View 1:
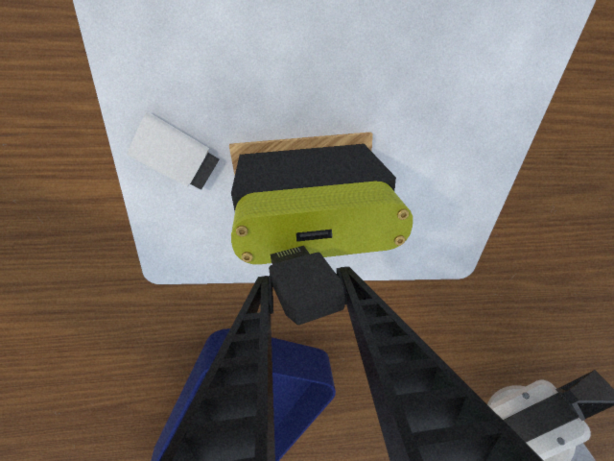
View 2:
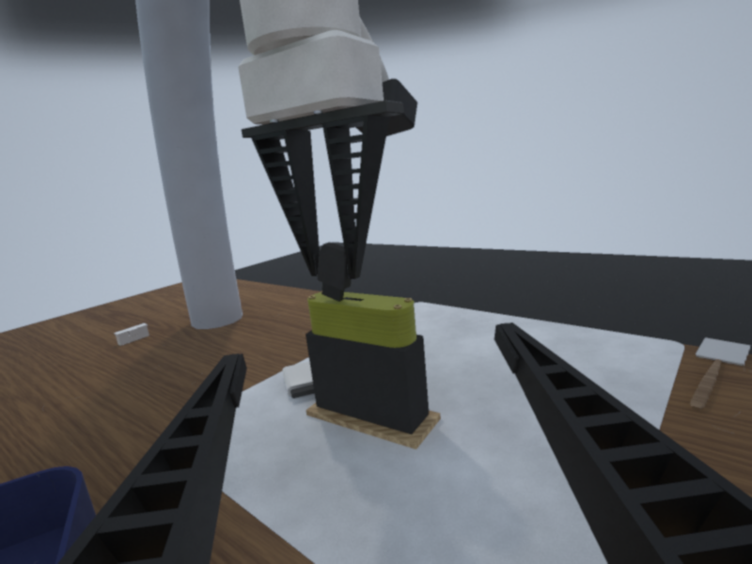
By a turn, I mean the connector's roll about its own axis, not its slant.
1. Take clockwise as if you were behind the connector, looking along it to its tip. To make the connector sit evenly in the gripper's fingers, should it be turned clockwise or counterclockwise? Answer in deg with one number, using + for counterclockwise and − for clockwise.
0
